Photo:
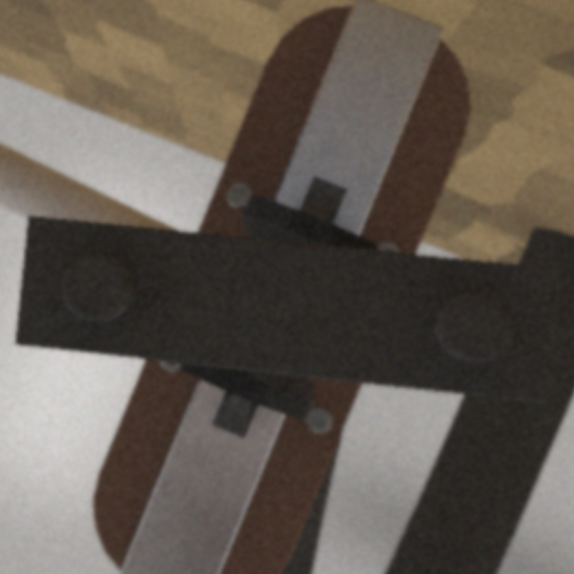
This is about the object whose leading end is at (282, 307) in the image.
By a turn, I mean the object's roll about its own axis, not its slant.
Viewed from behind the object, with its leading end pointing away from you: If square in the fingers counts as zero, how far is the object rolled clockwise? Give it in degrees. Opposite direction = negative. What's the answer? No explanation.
16.3
